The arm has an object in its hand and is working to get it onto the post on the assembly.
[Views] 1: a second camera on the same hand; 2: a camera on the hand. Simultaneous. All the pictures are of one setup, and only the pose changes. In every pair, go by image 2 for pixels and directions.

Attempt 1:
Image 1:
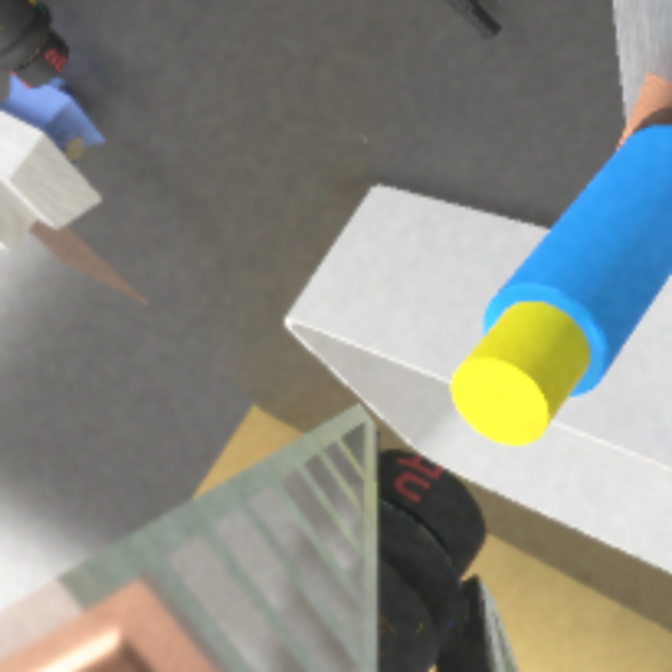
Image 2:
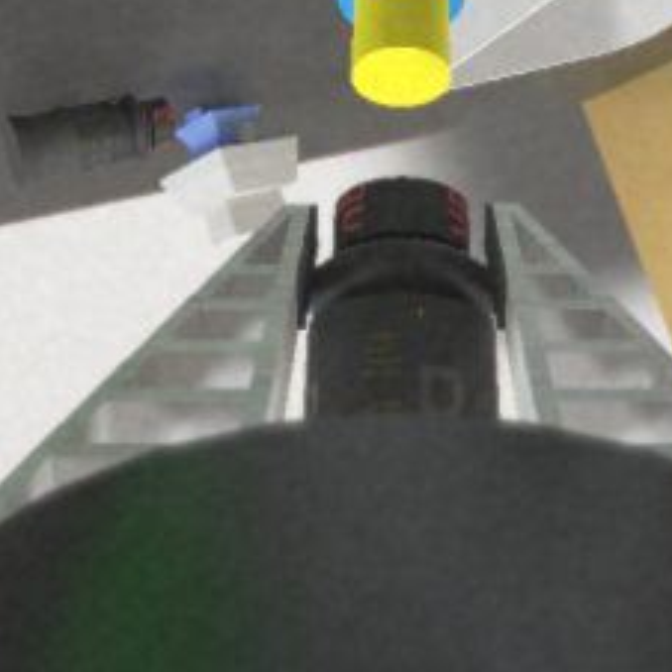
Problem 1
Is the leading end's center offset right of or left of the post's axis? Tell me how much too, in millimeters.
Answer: 0.0 mm
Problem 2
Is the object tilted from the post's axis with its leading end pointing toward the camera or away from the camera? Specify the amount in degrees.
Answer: 0°
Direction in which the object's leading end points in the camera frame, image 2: [0.00, -0.83, 0.55]

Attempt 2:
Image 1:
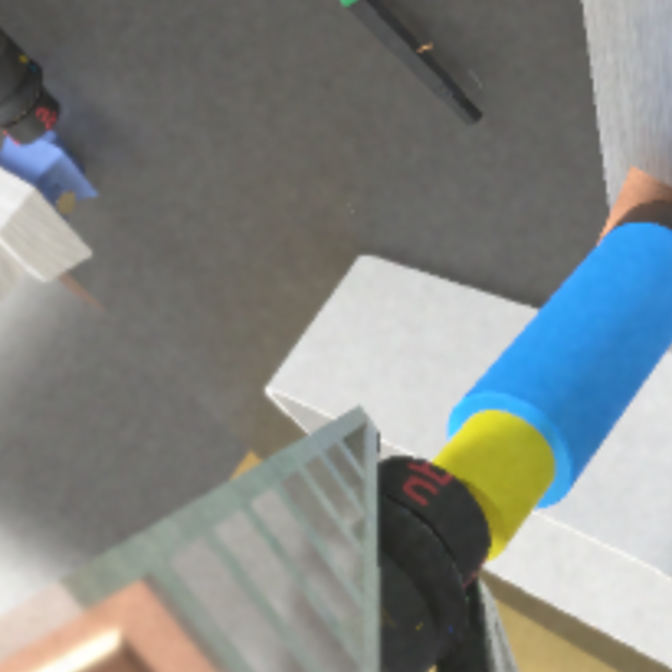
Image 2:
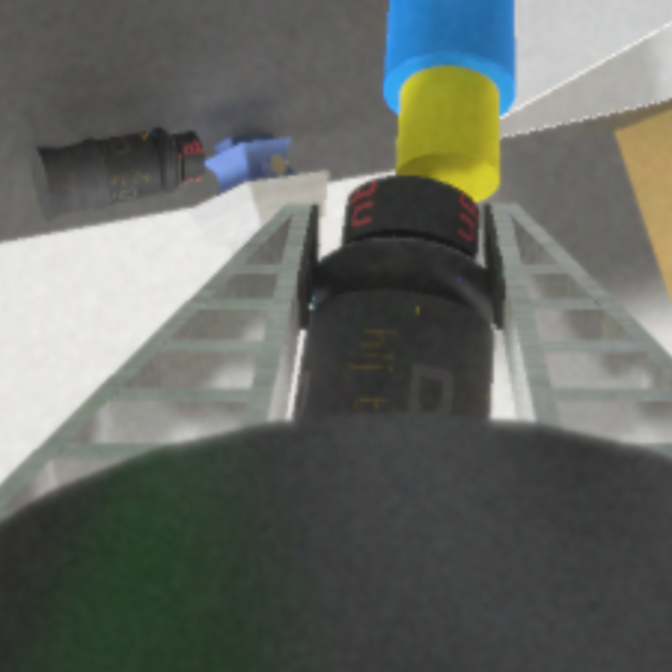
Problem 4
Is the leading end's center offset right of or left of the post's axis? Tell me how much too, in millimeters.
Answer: Left, 5.7 mm
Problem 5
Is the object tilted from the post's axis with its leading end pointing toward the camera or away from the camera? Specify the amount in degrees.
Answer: 0°
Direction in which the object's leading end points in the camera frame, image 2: [0.10, -0.82, 0.56]

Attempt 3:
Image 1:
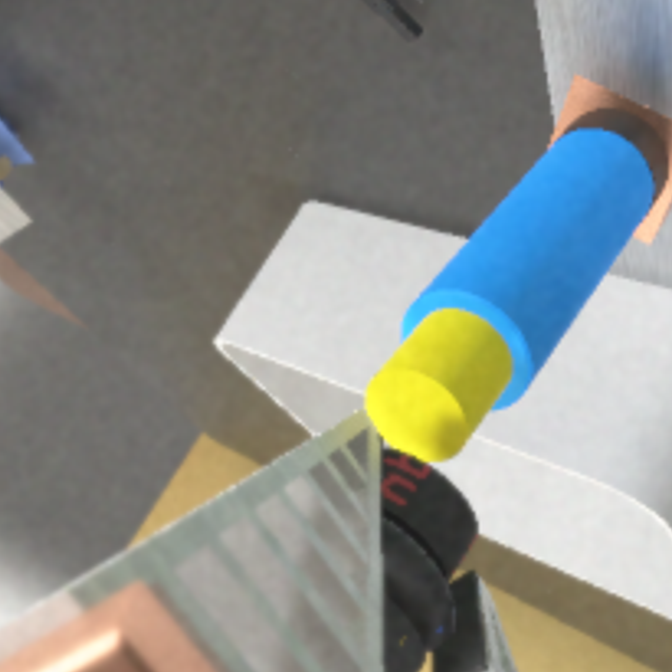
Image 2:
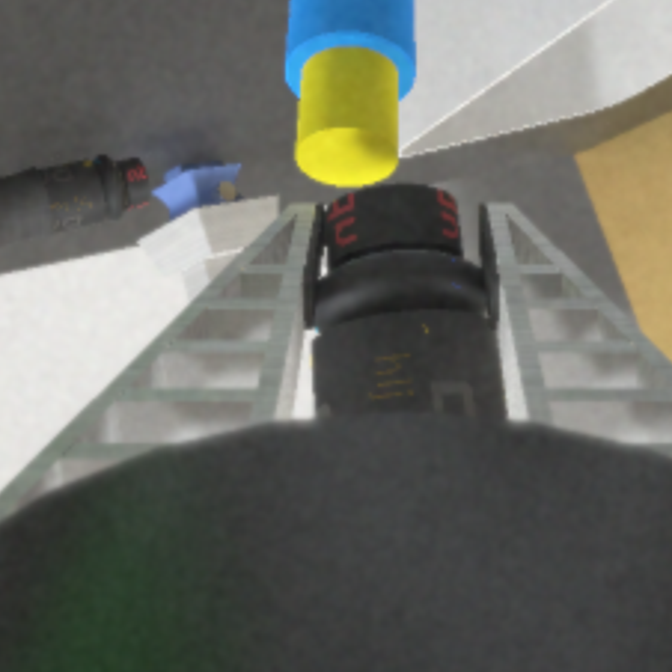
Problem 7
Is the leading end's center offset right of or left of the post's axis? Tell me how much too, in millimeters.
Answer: Right, 7.5 mm
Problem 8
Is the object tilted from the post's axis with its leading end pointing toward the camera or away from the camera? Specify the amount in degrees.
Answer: Toward, 9°
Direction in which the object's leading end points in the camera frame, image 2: [-0.10, -0.89, 0.45]

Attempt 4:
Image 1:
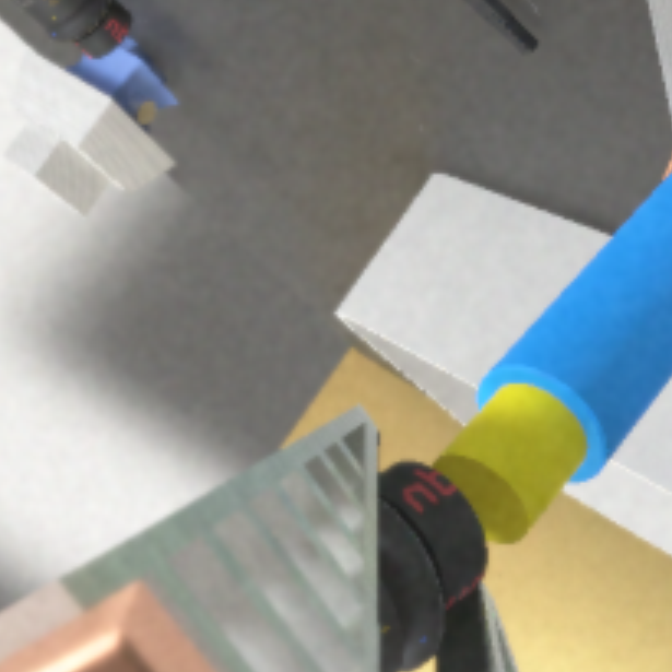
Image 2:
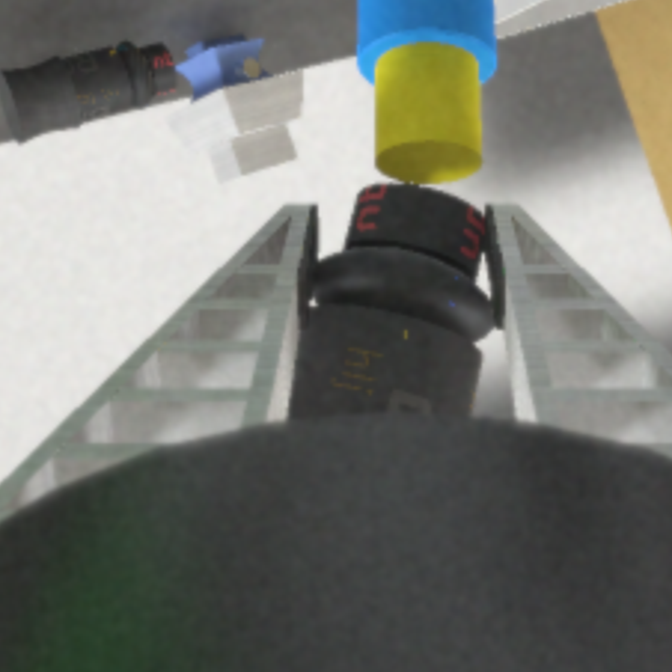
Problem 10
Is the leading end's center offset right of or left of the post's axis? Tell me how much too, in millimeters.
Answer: Left, 1.0 mm
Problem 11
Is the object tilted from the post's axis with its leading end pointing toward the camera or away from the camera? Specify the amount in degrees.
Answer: 0°
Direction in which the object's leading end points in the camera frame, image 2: [0.23, -0.88, 0.42]
